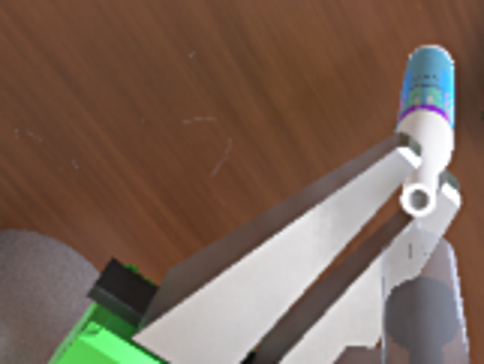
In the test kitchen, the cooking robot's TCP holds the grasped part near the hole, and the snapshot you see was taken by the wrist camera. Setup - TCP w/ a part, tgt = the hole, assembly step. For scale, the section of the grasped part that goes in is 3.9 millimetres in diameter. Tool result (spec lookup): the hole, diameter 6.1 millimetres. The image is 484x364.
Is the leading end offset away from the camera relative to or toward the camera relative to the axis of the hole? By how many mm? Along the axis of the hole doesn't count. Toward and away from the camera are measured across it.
1 mm toward

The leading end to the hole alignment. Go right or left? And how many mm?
1 mm right

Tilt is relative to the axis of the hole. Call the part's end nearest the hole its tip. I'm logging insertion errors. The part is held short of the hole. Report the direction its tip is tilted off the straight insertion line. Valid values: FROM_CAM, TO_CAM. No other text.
TO_CAM

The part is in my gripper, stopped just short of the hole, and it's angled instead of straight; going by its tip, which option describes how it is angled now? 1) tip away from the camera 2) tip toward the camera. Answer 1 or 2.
2
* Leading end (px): (414, 224)
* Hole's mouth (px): (418, 200)
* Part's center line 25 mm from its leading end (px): (419, 281)
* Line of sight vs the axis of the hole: 26.4°
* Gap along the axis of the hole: 16 mm
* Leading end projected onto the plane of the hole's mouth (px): (416, 196)
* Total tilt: 6.0°
